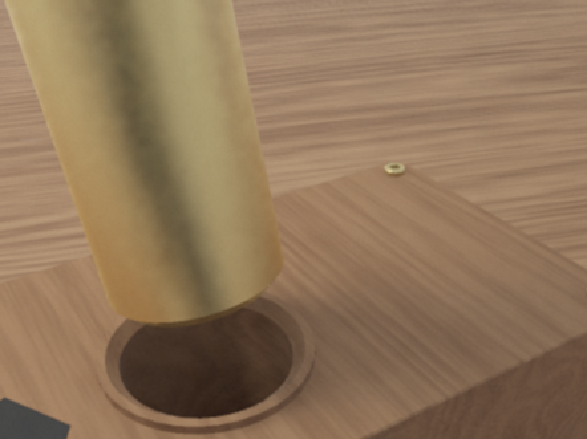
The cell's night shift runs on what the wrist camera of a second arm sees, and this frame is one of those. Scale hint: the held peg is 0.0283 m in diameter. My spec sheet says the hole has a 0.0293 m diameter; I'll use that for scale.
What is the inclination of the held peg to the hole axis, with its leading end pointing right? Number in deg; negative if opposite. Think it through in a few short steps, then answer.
Leading end at [198, 285]
30 mm back along its center line: [147, 97]
If it were straight, that would be at [179, 103]
The difference has a component of 31.8 px left
At about 7.37 px/mm, that's 31.8 / 7.37 = 4.3 mm
Its tail end leans asin(4.3 / 30) = 8° that way, so its leading end points right
Answer: 8
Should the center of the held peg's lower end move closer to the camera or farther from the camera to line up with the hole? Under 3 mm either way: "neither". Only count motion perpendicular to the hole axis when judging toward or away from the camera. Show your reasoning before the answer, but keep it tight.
Leading end at [198, 285], hole at [205, 346]
Gap along the axis ≈ 11.3 mm
Pushed straight in, it lands at [204, 340]
Its miss has a component of 6.1 px farther from the camera
Scale that way ≈ 3.8 px/mm
Offset = 6.1 / 3.8 = 1.6 mm
Answer: neither
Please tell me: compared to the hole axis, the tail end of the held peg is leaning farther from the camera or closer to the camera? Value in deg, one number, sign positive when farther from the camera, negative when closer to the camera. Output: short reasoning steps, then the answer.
If it were straight, the held peg would be seen about 55° from end-on
It's seen about 64° from end-on
Its tail end leans 64 - 55 = 9° farther from the camera, so its leading end points closer to the camera
Answer: 9
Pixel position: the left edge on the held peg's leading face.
[124, 303]
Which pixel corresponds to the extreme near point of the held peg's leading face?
[200, 323]
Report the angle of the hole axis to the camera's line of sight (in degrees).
50°
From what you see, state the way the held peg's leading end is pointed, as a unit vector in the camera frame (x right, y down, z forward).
[0.20, 0.85, 0.49]
